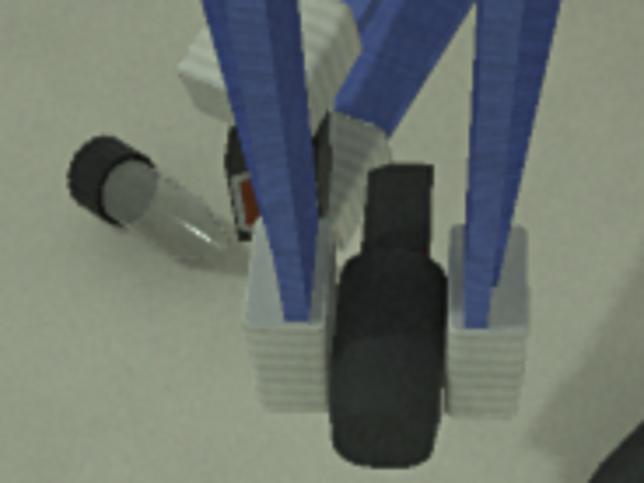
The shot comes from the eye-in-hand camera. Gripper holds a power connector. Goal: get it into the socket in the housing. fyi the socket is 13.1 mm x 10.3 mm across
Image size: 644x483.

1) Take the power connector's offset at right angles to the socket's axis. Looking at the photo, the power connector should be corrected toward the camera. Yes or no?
No

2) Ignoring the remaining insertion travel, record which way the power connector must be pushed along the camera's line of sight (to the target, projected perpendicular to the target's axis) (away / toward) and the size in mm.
Away, 6.1 mm
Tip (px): (401, 192)

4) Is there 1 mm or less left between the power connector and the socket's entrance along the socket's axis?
Yes
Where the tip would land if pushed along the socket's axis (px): (401, 191)
